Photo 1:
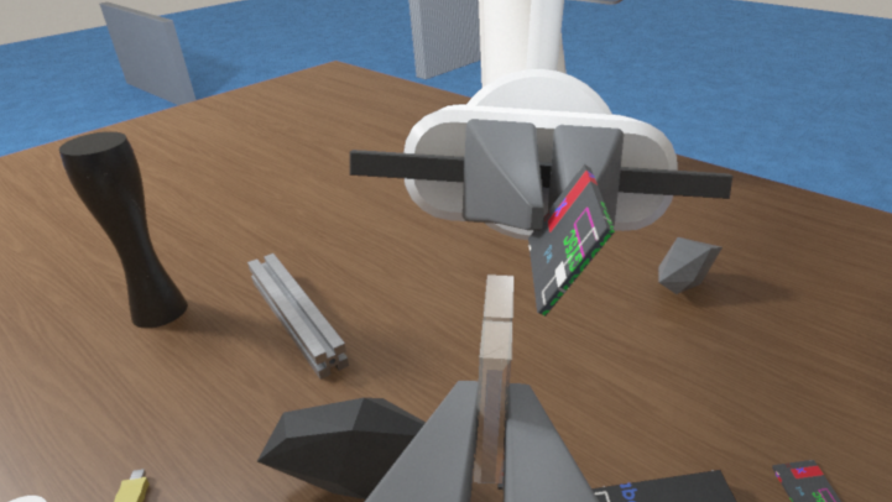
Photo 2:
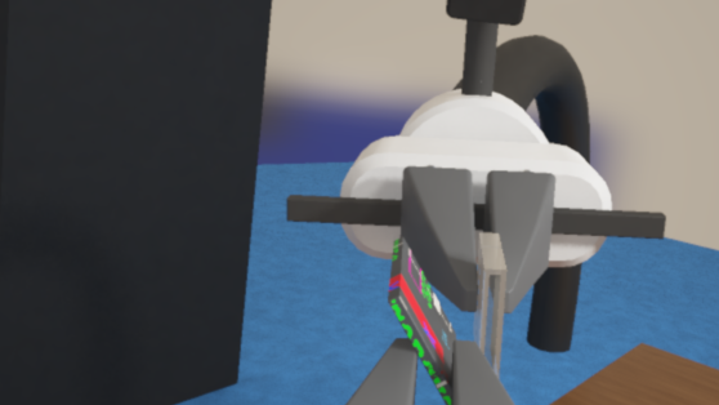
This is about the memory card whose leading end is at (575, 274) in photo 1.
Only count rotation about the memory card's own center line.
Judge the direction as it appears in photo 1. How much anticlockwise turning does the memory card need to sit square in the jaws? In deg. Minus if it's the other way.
30

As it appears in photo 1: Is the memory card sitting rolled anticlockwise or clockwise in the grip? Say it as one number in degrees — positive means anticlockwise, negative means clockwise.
-30

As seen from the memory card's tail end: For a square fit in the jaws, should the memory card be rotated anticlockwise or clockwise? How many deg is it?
Clockwise, 30°

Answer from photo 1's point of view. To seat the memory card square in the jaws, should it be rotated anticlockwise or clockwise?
Anticlockwise
